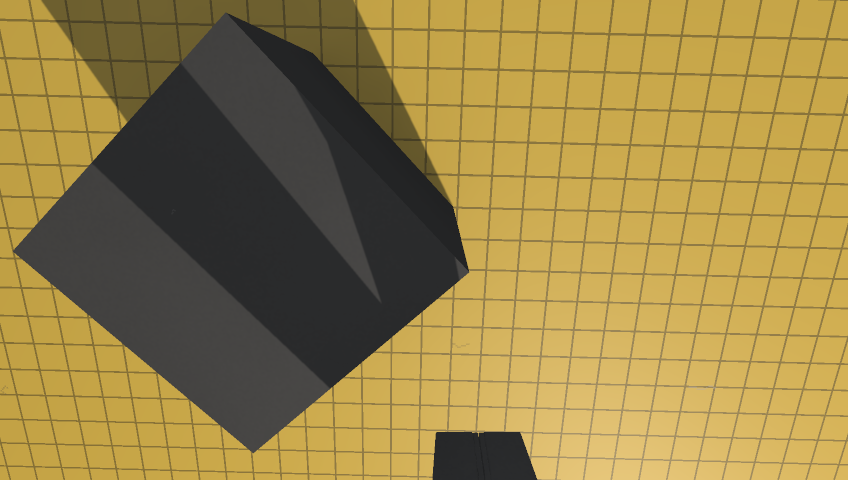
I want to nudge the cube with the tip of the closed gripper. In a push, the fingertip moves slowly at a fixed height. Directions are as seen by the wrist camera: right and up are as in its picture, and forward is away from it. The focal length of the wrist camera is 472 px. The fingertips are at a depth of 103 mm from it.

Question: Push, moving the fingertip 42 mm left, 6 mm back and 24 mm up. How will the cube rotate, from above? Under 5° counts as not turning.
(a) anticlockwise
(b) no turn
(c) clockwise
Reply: c
